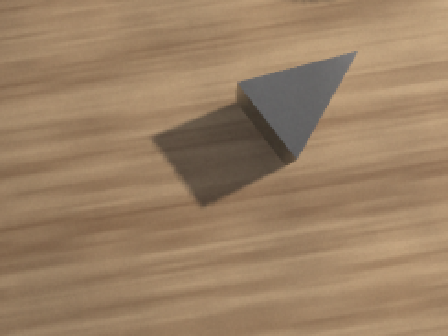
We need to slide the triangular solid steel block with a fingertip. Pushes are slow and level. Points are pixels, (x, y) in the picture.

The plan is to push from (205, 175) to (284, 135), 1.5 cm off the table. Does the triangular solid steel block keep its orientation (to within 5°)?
No.
